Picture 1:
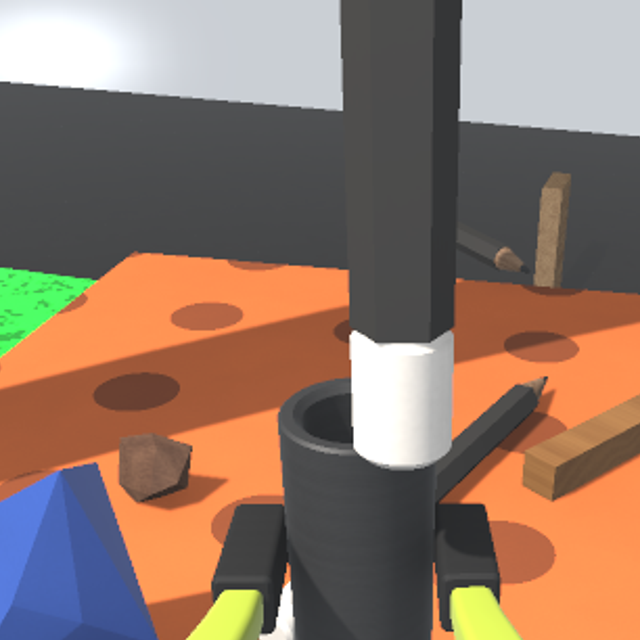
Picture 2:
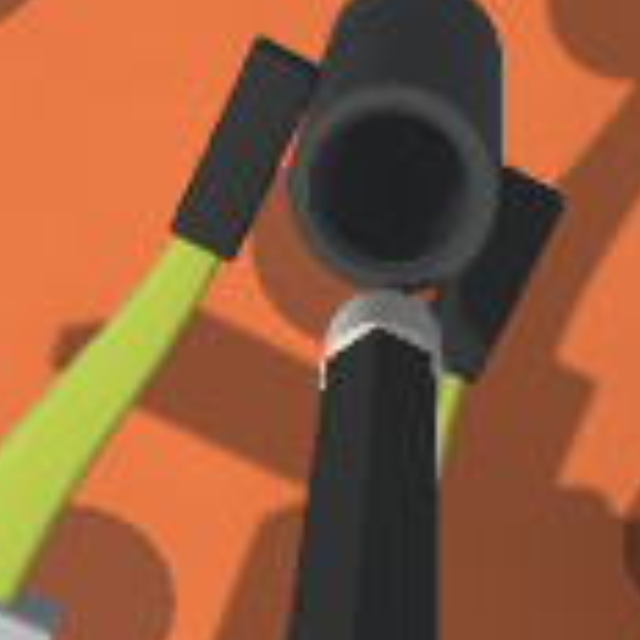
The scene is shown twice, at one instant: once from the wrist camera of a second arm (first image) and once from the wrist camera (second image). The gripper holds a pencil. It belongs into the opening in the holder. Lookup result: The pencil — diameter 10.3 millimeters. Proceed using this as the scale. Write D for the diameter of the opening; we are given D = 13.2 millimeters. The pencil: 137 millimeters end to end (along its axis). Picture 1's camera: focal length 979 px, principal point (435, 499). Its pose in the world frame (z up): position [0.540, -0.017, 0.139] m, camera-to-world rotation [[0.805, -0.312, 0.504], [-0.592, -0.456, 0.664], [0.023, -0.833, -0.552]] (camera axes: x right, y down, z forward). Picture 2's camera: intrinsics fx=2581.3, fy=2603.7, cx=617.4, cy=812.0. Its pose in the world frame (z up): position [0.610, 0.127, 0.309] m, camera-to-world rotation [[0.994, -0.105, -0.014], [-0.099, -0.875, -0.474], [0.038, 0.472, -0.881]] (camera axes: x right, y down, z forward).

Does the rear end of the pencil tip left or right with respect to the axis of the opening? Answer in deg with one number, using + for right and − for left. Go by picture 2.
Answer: 1
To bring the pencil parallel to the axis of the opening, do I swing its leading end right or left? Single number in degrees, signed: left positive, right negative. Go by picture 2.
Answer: -1
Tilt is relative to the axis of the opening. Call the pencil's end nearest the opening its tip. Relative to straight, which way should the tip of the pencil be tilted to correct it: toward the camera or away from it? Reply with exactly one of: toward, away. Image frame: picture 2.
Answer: toward
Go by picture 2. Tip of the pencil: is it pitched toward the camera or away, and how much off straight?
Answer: Away, 4°
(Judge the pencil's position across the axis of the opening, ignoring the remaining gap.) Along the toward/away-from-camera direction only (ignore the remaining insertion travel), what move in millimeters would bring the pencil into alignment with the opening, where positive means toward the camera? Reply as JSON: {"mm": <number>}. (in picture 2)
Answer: {"mm": 13.2}
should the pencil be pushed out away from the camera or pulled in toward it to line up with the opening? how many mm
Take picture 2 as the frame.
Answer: pulled in toward the camera, 13.2 mm
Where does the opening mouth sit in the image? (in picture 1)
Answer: (357, 411)
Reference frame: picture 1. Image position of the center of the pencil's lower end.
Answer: (402, 451)
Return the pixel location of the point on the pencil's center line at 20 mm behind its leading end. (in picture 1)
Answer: (402, 264)
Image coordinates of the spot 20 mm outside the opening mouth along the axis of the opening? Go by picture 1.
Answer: (352, 243)
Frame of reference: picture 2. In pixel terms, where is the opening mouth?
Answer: (394, 191)
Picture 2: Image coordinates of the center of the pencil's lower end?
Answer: (384, 345)
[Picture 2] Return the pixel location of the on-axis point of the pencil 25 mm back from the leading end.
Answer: (379, 423)
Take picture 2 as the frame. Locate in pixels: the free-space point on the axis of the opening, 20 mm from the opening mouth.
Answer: (383, 256)
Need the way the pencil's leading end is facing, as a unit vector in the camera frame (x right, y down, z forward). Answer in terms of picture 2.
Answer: [-0.07, -0.41, 0.91]
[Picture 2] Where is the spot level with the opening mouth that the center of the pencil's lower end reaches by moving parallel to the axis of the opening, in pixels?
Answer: (385, 339)
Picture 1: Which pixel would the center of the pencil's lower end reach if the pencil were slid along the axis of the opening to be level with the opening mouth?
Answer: (402, 465)
